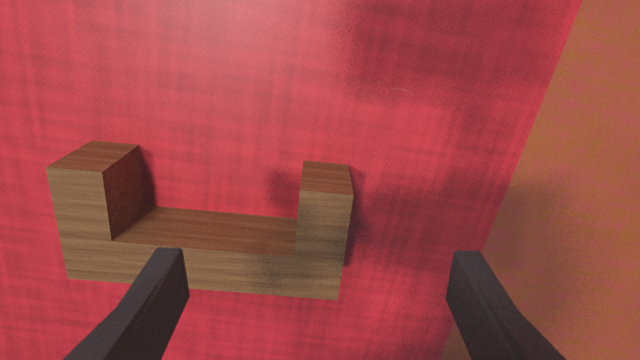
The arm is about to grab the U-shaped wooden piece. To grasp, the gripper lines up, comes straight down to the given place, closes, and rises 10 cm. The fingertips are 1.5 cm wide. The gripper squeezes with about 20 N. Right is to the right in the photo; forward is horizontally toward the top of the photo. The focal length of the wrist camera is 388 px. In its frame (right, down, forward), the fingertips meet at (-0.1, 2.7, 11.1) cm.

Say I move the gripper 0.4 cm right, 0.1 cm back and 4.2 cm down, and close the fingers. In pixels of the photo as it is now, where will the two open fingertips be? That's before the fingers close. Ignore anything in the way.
(230, 208) and (425, 210)

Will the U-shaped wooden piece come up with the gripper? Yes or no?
No
